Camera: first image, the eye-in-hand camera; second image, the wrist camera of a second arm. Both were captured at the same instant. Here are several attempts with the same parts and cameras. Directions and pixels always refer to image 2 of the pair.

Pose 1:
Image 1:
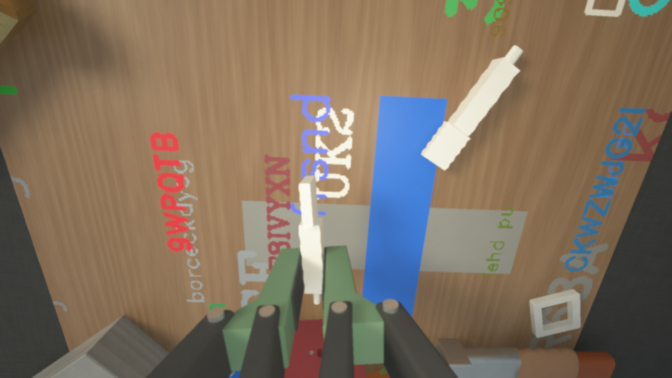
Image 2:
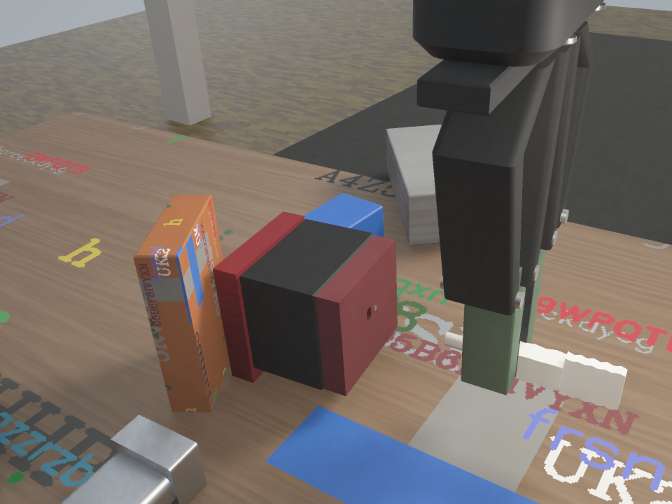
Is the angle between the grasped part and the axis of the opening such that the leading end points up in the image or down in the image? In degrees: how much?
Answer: up, 1°

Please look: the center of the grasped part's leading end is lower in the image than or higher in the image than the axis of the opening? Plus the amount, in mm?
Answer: lower, 1 mm

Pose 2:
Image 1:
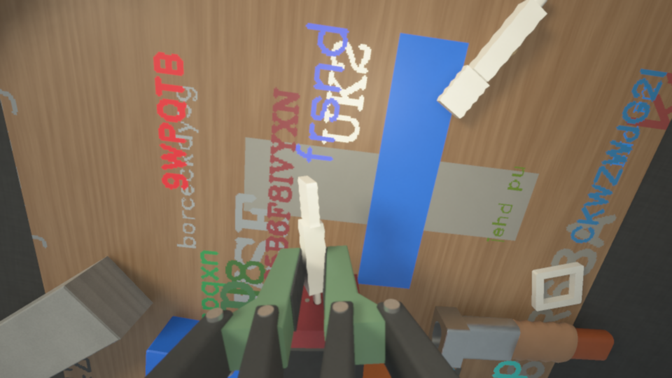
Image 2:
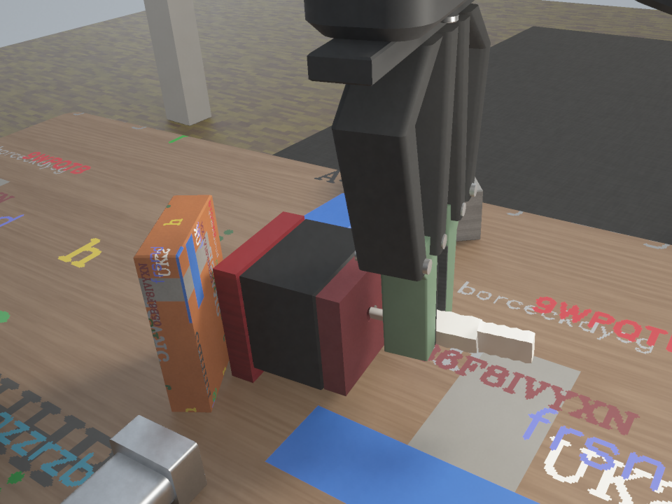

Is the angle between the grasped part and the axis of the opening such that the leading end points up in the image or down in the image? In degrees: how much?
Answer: down, 2°

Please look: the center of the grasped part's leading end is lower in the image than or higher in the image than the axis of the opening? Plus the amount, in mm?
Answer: higher, 1 mm

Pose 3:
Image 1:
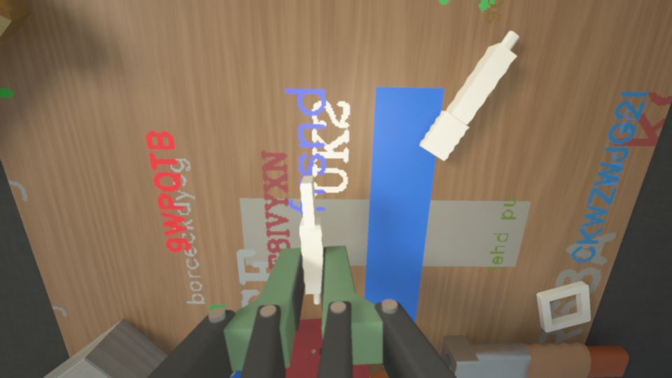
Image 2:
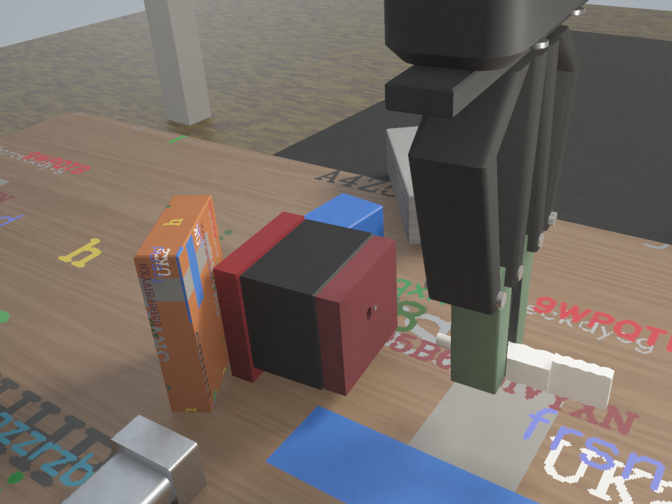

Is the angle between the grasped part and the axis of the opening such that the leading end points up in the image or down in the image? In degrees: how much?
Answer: up, 1°

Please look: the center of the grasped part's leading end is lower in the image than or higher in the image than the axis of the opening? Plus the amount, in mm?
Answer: lower, 2 mm
